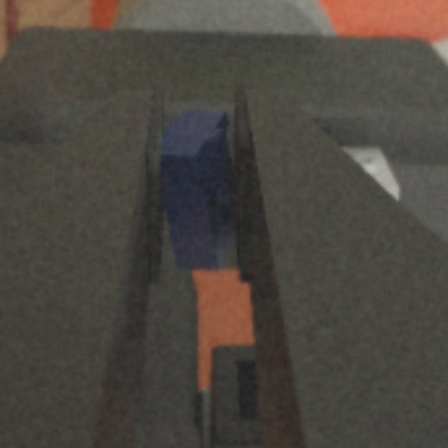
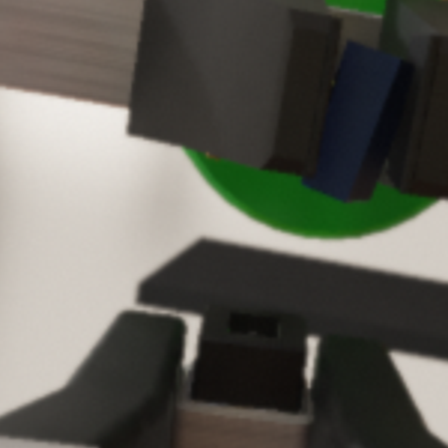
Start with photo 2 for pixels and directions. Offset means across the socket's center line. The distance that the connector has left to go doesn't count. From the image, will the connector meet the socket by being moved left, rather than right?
Yes
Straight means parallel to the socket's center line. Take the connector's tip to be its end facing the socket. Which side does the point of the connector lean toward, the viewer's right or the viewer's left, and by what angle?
The viewer's left, 13°
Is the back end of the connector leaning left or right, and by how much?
Right, 13°
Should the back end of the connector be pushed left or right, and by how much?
Left, 13°
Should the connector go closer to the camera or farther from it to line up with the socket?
Farther
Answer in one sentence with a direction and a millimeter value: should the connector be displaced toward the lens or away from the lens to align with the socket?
It should be displaced 3.7 mm away from the lens.
